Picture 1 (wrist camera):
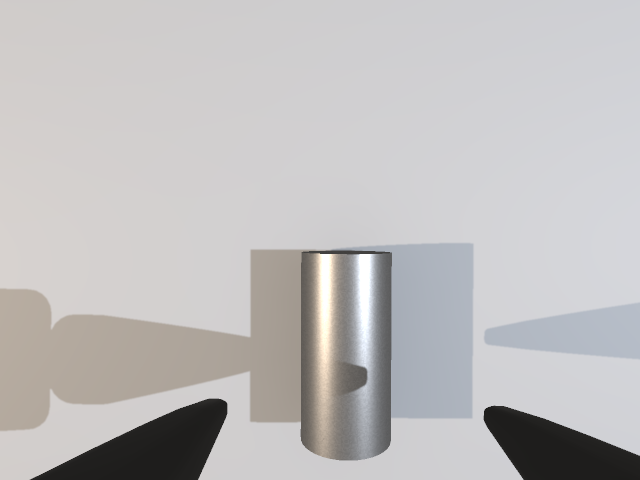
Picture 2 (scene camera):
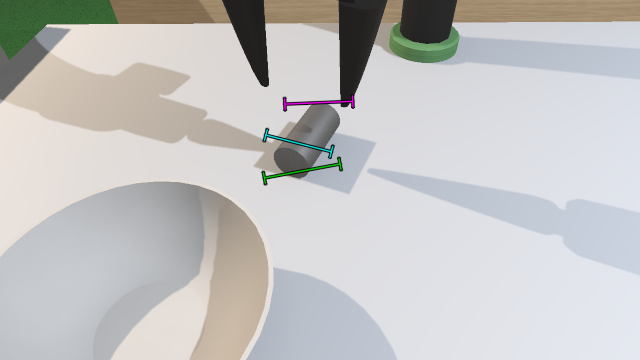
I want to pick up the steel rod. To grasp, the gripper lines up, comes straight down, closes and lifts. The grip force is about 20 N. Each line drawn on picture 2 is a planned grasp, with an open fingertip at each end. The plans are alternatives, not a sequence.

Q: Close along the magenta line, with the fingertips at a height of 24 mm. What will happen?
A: The fingers miss it, and close on air.

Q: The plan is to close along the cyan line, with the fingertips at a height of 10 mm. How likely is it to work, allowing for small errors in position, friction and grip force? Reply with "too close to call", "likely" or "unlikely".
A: likely
